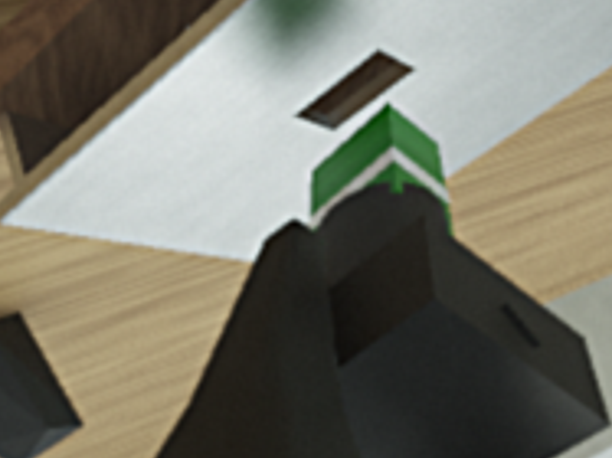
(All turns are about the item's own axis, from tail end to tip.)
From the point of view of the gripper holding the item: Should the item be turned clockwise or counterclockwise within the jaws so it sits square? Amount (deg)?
Clockwise, 5°
